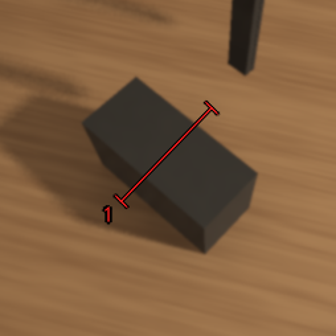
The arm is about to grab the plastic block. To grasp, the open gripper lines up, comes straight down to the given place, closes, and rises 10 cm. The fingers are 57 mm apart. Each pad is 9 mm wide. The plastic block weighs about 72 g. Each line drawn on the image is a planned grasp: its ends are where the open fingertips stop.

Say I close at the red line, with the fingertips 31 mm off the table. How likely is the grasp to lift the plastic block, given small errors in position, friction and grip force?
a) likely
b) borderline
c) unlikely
a
